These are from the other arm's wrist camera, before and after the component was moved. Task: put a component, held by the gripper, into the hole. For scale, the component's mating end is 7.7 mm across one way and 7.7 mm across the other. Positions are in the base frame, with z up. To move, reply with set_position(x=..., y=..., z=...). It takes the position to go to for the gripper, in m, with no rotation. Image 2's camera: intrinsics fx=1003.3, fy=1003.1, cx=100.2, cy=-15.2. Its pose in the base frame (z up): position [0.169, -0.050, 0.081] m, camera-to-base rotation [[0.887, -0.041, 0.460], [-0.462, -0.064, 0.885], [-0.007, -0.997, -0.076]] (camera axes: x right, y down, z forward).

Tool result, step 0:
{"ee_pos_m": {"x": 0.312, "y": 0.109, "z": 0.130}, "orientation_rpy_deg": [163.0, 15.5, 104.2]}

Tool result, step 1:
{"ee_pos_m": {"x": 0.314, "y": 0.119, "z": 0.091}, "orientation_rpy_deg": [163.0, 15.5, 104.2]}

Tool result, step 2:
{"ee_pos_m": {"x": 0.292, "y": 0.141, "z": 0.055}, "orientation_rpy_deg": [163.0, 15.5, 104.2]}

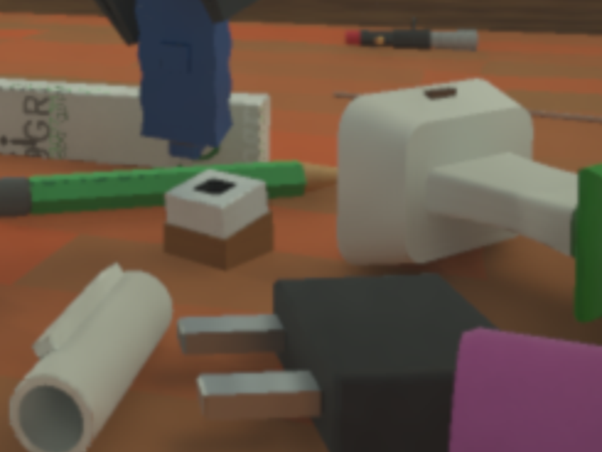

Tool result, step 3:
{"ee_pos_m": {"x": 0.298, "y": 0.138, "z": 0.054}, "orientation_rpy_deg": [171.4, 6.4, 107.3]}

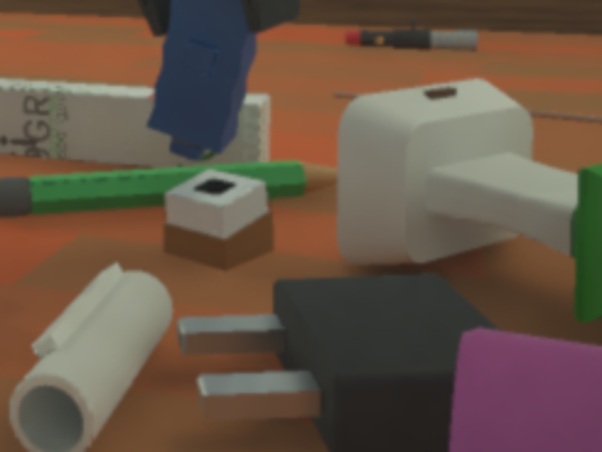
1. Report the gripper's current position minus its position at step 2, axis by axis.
{"x": 0.006, "y": -0.003, "z": -0.001}
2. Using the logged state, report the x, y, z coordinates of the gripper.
{"x": 0.298, "y": 0.138, "z": 0.054}
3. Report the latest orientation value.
[171.4, 6.4, 107.3]
